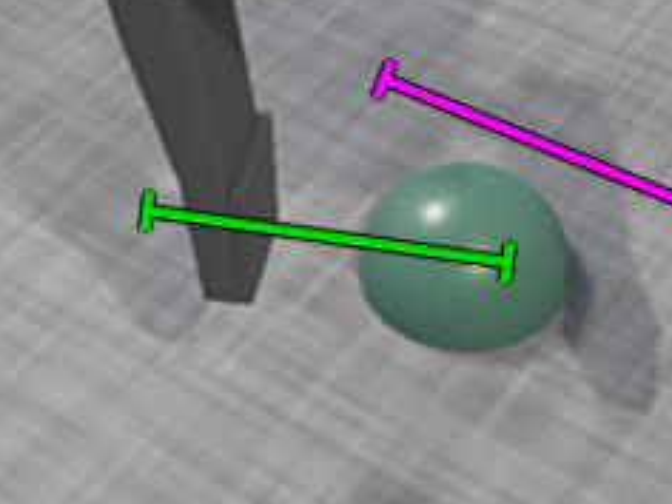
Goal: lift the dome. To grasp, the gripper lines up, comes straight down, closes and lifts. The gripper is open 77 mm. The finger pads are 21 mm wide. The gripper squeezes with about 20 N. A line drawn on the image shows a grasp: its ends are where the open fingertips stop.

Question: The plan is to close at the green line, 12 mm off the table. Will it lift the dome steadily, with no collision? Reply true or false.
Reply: false
